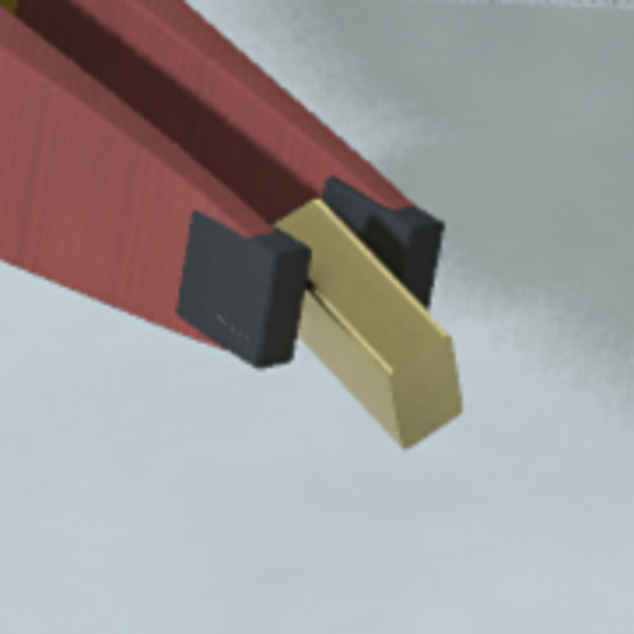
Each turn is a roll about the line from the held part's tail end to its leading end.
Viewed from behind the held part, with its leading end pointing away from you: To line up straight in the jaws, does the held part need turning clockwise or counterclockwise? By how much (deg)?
30° counterclockwise
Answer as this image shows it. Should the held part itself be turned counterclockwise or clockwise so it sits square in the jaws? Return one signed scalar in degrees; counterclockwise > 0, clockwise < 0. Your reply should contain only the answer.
-30
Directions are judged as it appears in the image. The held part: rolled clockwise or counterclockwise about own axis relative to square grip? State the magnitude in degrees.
30° counterclockwise
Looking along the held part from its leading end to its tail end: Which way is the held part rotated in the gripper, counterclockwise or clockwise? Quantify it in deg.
30° counterclockwise
